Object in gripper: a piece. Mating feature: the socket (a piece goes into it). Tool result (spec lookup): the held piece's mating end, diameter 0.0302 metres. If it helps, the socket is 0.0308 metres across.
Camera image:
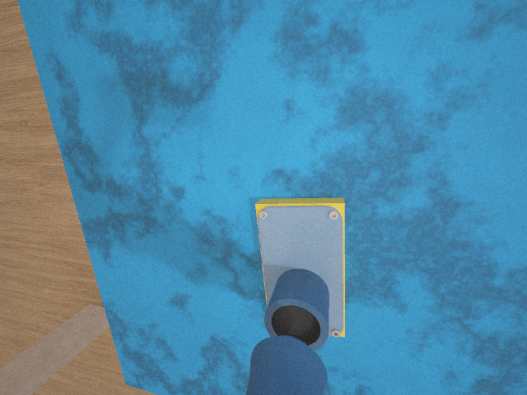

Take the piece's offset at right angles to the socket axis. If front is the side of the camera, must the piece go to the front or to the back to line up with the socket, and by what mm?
To the front, 5 mm.
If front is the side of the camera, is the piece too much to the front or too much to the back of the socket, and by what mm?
Too much to the back, 5 mm.
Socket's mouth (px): [295, 326]
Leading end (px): [289, 358]
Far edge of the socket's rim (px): [291, 344]
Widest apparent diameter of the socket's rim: 52 px
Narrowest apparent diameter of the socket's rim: 38 px
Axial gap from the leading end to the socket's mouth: 1.8 cm
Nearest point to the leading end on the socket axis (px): [290, 352]
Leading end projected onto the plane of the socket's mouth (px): [294, 331]
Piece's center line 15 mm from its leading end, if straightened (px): [284, 386]
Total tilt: 5°
